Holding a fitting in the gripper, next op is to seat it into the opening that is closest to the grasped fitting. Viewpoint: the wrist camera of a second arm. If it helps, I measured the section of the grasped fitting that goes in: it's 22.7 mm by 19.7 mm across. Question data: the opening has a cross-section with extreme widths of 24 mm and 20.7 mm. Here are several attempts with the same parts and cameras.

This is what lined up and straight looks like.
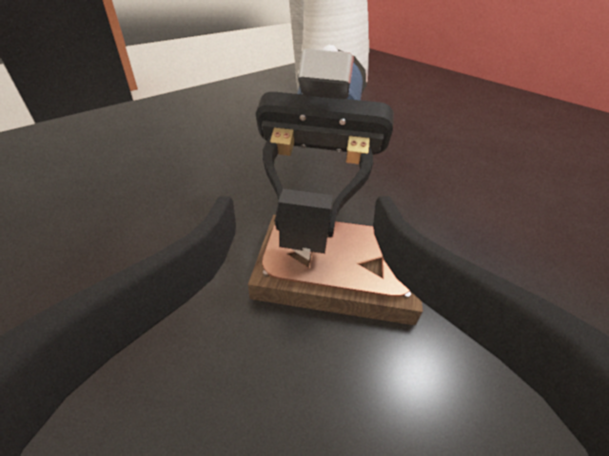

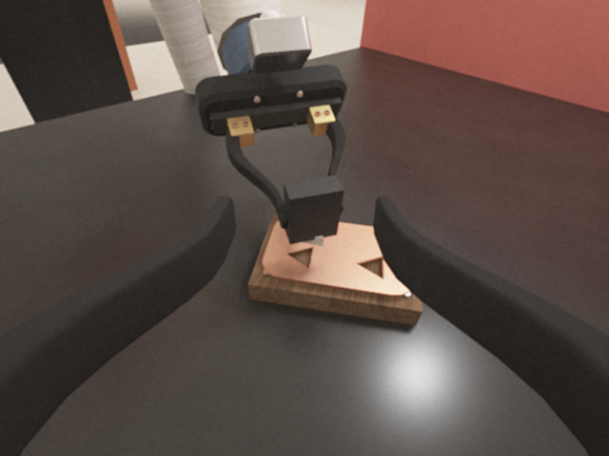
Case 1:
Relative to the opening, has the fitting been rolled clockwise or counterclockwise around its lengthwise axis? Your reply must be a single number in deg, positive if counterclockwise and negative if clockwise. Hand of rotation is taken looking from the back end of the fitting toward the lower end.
25.8

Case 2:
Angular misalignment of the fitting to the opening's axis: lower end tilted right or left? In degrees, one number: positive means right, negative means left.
0.2

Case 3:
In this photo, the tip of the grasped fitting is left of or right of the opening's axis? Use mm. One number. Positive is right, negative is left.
4.9

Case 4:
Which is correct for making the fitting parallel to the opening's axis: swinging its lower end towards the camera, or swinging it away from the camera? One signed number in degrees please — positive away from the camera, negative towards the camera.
-5.7

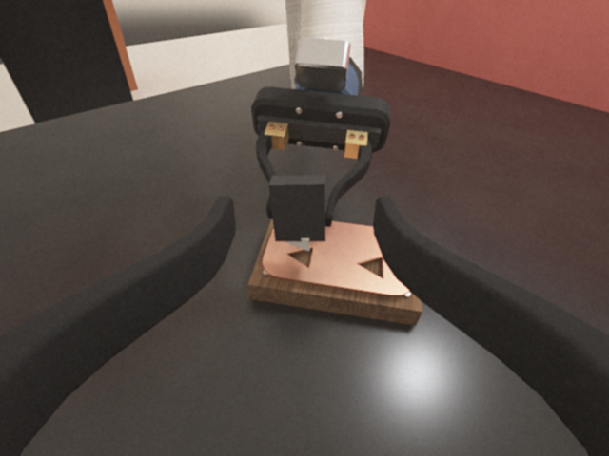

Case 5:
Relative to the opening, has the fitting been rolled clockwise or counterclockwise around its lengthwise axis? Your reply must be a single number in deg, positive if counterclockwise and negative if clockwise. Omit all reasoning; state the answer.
4.8

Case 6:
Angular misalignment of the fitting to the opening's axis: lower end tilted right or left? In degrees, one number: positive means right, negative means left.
5.6

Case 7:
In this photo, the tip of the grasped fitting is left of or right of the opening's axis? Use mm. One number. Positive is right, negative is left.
-1.4

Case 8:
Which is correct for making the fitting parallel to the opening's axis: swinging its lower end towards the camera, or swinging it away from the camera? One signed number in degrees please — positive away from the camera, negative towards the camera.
10.3

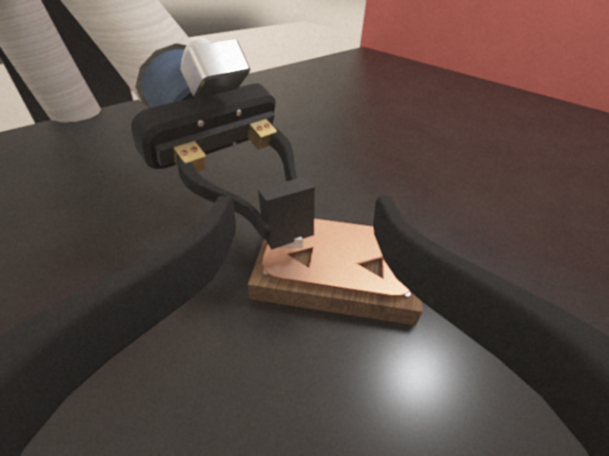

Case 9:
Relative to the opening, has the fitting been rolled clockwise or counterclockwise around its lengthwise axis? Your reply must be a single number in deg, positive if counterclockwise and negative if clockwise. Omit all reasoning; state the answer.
35.8

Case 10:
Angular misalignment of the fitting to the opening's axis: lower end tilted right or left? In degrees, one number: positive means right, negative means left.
3.2

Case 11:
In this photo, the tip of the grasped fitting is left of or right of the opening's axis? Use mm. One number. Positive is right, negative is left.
-11.3

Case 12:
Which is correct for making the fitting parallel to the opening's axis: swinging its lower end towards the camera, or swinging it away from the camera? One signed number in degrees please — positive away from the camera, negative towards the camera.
3.0

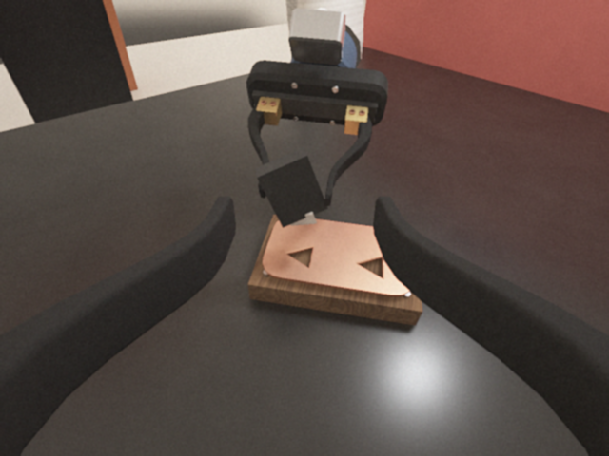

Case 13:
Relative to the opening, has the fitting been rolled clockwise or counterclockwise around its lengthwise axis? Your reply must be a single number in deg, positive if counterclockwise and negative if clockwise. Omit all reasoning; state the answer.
21.4

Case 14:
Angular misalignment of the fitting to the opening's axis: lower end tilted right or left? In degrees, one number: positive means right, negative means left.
23.0

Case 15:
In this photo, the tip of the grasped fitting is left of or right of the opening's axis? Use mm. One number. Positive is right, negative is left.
1.1

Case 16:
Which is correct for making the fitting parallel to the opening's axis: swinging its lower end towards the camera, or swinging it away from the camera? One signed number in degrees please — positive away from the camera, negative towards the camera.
4.6

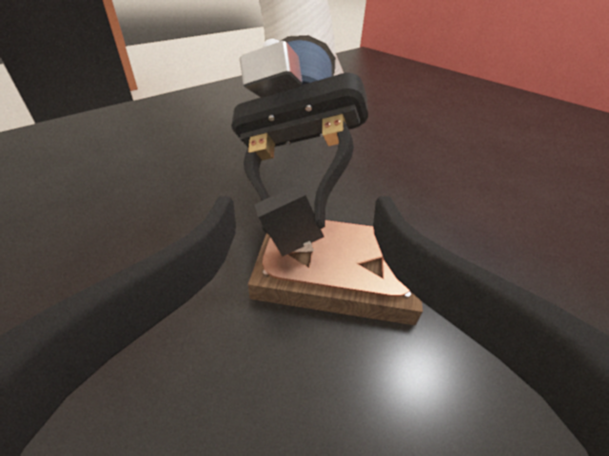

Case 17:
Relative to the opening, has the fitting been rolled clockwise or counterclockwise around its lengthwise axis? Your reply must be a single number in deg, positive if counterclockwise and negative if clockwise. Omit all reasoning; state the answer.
24.9

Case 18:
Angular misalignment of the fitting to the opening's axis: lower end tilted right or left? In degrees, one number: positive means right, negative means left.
21.8

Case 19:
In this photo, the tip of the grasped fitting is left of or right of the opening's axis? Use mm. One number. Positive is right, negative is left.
0.2

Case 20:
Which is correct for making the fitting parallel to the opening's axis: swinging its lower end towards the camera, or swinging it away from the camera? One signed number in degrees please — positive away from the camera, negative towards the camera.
-3.4
